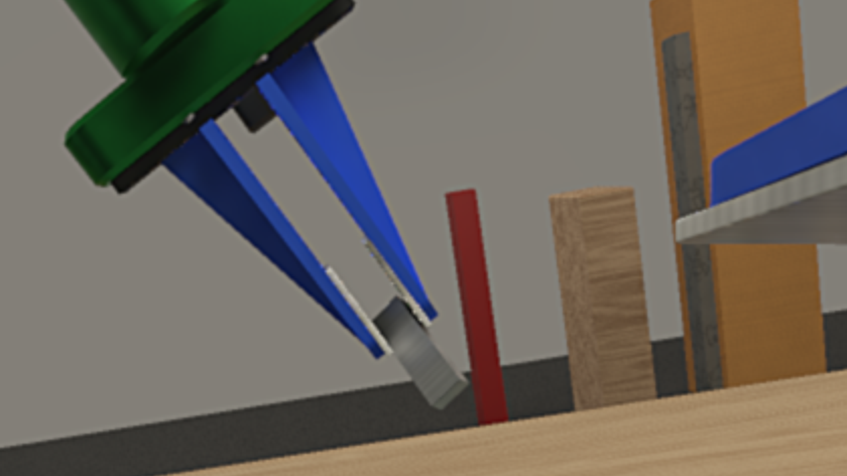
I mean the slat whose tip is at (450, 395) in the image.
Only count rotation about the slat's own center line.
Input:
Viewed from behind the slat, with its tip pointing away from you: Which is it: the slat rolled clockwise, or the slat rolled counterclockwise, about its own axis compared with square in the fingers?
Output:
Clockwise
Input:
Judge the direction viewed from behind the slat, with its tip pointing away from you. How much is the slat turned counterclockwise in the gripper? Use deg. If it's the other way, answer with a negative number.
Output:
-15
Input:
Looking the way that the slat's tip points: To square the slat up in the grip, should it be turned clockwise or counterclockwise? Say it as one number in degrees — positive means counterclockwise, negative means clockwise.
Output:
15
